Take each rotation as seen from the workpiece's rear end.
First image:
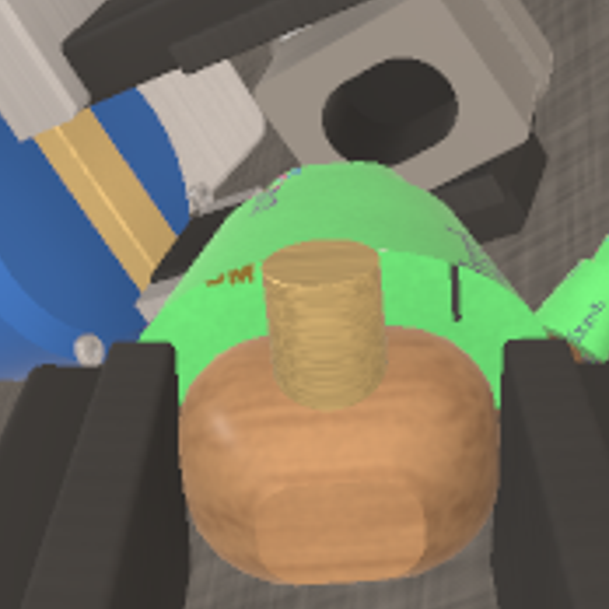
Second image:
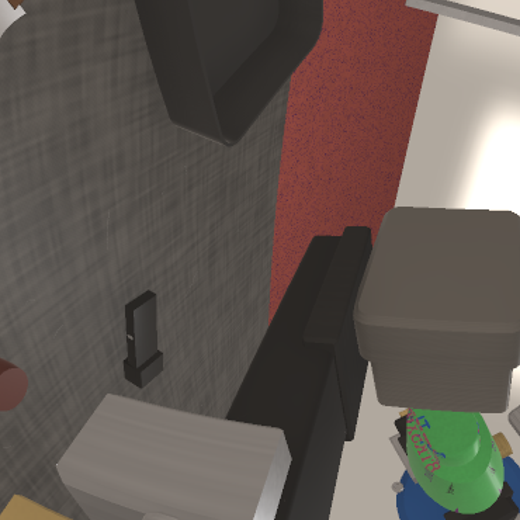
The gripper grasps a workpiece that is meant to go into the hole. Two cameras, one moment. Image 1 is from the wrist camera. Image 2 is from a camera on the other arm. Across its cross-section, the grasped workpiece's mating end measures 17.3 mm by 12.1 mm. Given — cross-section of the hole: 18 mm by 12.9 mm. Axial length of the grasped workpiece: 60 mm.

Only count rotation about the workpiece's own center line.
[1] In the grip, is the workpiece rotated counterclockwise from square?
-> Yes
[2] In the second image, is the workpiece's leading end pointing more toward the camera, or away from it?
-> Toward
